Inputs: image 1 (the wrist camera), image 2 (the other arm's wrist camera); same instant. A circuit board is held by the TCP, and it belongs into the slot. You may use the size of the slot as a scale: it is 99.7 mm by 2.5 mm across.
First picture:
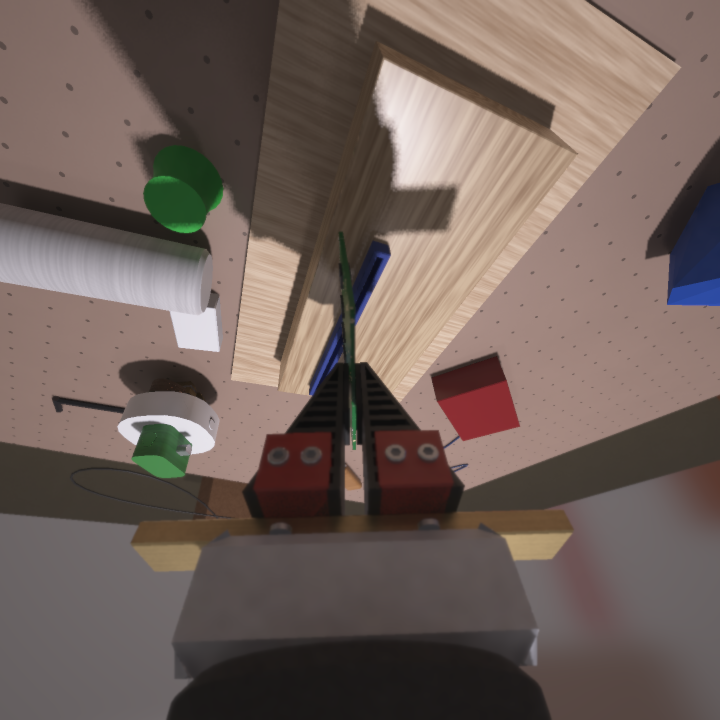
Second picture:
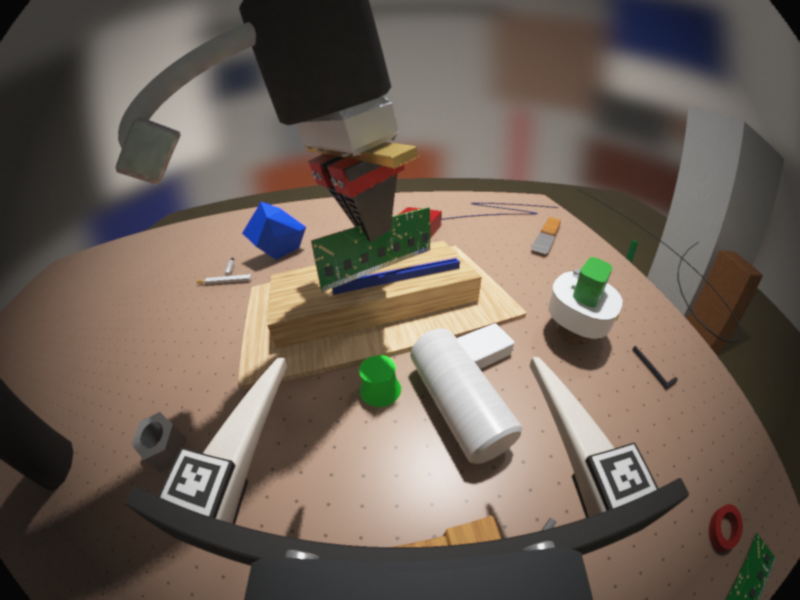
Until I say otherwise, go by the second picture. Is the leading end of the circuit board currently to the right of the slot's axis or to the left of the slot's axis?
left

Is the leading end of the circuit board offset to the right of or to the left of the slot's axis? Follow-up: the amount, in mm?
left, 12.5 mm

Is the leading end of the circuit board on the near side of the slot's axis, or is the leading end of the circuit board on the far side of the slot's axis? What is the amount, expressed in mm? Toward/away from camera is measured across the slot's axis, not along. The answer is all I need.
near side, 6.3 mm

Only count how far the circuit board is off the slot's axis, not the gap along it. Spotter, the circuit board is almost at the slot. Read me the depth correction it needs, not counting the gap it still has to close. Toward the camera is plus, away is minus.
-6.3 mm

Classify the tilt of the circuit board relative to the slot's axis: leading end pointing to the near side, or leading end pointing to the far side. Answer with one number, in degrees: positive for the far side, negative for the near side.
-3.8

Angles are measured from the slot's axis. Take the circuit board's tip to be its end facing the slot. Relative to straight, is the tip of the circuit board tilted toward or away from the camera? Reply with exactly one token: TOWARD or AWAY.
TOWARD

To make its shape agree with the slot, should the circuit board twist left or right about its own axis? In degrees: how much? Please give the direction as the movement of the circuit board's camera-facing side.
left, 20.2°

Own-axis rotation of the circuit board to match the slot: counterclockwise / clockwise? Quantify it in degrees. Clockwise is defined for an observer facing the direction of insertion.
clockwise, 20.2°
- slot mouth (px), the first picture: [341, 340]
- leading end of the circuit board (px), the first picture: [344, 330]
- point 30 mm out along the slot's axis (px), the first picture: [343, 390]
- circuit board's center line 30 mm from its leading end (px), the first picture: [351, 385]
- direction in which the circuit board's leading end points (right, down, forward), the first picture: [-0.12, -0.80, 0.58]
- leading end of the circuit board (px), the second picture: [381, 268]
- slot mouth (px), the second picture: [398, 270]
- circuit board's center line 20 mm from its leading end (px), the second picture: [379, 243]
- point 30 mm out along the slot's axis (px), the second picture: [396, 235]
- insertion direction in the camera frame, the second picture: [0.04, 0.81, 0.59]
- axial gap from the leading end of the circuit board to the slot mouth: 6.6 mm
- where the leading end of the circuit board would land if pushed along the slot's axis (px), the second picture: [382, 276]
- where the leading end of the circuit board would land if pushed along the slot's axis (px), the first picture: [344, 320]
